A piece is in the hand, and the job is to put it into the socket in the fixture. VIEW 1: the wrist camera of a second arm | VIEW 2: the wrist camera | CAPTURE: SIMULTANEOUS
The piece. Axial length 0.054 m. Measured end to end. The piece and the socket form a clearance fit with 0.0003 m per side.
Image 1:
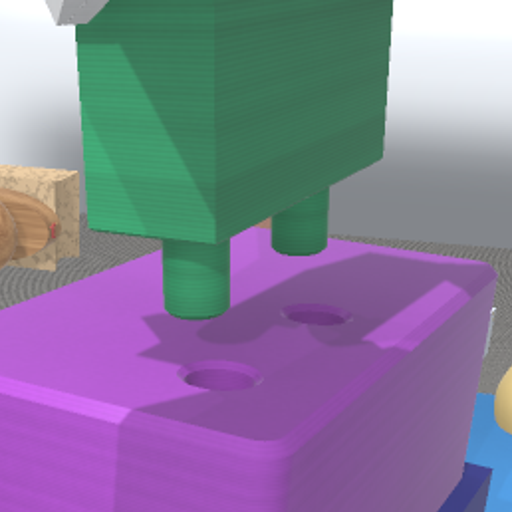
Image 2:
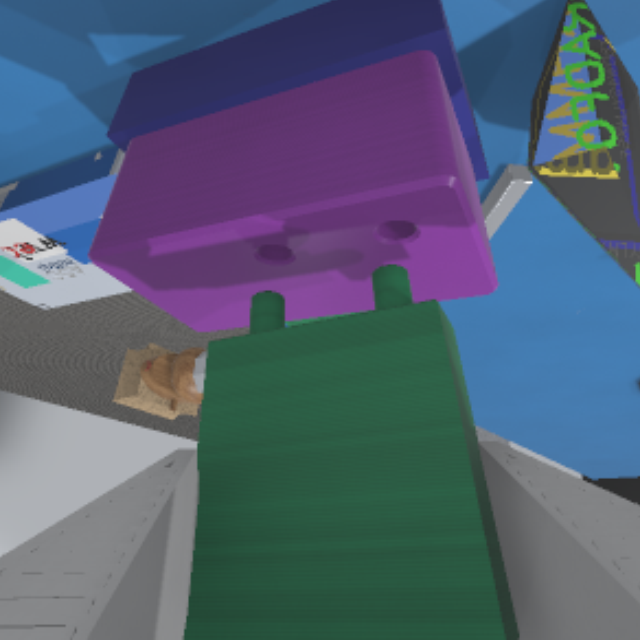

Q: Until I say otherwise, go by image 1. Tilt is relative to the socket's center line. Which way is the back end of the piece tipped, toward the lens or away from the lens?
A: Toward the lens
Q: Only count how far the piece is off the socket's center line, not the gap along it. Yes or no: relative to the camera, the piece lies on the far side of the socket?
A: Yes
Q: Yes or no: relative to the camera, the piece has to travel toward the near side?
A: Yes
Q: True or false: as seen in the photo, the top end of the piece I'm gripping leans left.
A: True
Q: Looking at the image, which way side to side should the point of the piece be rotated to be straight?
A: Left
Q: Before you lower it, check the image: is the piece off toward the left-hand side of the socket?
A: Yes
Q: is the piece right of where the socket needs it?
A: no
